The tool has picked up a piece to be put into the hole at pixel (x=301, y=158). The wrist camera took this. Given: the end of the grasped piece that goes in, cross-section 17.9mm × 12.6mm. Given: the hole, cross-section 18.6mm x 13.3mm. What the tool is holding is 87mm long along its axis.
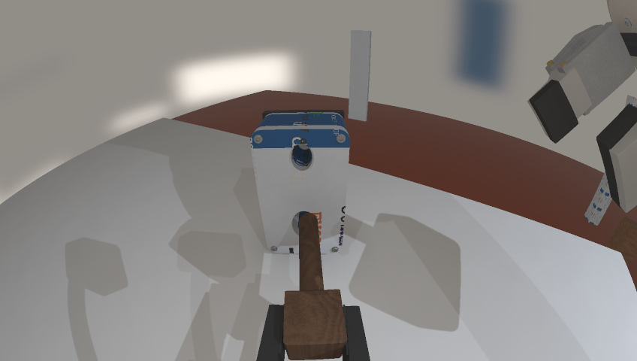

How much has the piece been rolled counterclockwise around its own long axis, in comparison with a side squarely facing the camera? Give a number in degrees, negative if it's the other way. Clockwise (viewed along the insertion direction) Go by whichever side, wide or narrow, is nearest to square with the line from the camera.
-2
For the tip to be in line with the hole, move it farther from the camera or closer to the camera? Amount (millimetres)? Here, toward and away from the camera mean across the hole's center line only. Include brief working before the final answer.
Tip at [308, 223], hole at [301, 158]
Gap along the axis ≈ 11.7 mm
Pushed straight in, it lands at [309, 212]
Its miss has a component of 53.0 px farther from the camera
Scale that way ≈ 1.27 px/mm
Offset = 53.0 / 1.27 = 41.7 mm
Answer: Closer, 41.7 mm
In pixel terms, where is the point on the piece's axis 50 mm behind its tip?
[311, 285]
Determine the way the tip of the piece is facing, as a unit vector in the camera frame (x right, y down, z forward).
[-0.06, -0.52, 0.85]
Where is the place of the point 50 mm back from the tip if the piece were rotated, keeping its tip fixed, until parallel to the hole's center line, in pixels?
[305, 285]
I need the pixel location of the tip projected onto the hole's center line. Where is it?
[300, 167]
